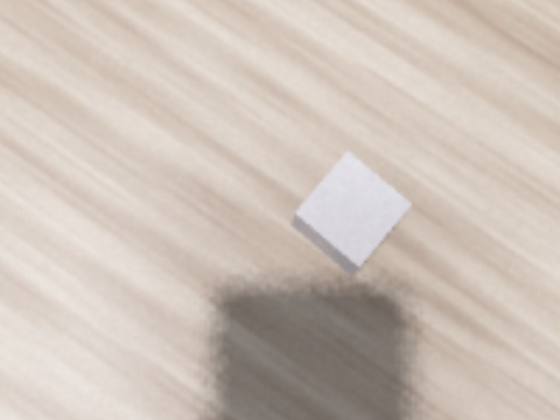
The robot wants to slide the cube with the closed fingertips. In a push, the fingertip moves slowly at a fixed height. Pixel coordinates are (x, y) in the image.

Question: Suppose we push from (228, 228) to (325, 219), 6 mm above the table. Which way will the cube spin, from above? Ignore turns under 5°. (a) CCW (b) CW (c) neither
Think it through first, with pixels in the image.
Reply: In the image, it goes mostly right.
The center of mass is at (349, 214).
The push's line passes through the center of mass.
Pushing right, through the center of mass, slides it with almost no turn.
Answer: c
